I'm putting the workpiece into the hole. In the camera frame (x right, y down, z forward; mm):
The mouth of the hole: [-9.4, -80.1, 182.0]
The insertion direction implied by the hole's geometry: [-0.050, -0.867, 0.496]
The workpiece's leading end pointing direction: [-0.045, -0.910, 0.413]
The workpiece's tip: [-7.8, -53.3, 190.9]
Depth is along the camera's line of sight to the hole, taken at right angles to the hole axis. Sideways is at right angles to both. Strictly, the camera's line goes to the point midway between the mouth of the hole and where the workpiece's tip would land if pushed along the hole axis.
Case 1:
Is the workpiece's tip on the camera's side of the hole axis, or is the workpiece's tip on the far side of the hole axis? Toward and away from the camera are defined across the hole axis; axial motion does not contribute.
Far side

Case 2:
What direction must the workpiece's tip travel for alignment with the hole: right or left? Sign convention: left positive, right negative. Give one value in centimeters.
0.09

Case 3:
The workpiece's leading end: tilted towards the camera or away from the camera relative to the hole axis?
Towards
